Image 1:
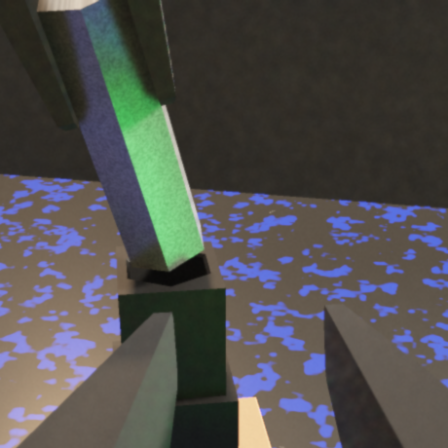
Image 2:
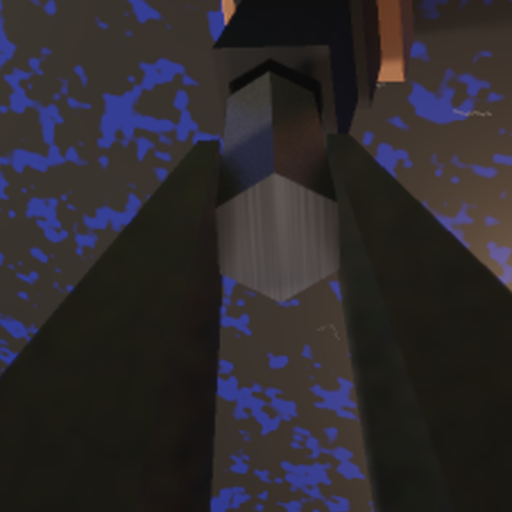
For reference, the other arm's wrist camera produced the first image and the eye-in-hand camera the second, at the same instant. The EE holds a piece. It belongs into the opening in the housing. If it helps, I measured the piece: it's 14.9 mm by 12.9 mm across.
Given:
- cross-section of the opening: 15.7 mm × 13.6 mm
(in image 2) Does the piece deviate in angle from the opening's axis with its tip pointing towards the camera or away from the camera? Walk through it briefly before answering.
If it were straight, the piece would be seen about 32° from end-on
It's seen about 16° from end-on
Its back end leans 32 - 16 = 16° towards the camera, so its tip points away from the camera
Final answer: Away
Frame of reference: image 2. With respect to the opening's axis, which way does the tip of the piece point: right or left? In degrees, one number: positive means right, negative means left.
-7
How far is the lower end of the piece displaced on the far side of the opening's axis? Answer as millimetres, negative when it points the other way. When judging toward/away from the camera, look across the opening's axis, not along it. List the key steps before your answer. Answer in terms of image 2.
Image 2: tip at (271, 118), opening at (277, 106)
Image 1: tip at (166, 245), opening at (167, 266)
Let g be the gap along the axis, d the offset away from image 2's camera, and s the offset to the right in image 2
s ≈ 0.0 mm
In image 2 it looks 2.0 mm out along the axis: 0.51 g + 0.86 d = 2.0
In image 1 it looks 3.6 mm out along the axis: 0.91 g + 0.38 d + 0.17 s = 3.6
Solving: g = 4.0 mm, d = 0.0 mm
Final answer: 0.0
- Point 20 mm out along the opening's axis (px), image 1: (163, 158)
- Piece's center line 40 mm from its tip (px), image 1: (96, 33)
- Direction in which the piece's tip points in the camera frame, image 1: [0.23, 0.75, 0.62]
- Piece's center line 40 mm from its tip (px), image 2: (276, 215)
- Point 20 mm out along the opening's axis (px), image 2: (248, 174)
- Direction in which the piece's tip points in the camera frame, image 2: [0.05, -0.26, 0.96]
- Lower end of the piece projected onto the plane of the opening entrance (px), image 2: (277, 106)
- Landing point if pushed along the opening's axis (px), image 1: (167, 266)
